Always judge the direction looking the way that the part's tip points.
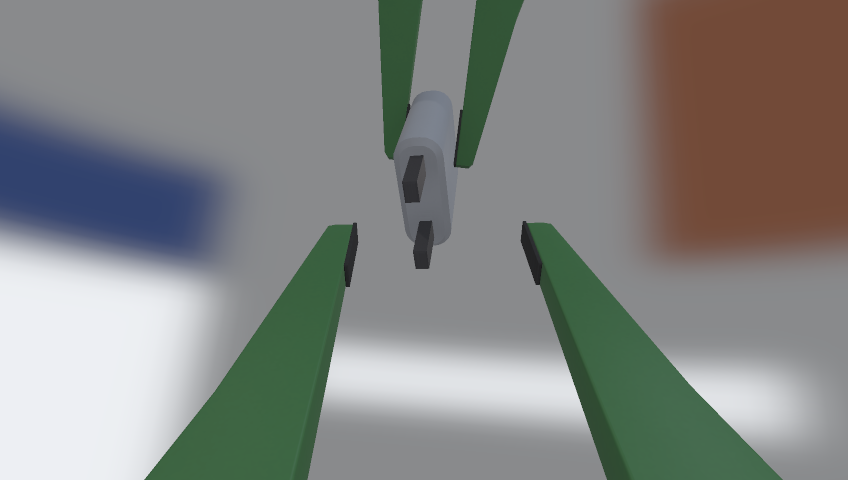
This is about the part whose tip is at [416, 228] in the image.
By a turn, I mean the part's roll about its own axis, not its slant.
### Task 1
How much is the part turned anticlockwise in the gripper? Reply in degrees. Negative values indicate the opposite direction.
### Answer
-11
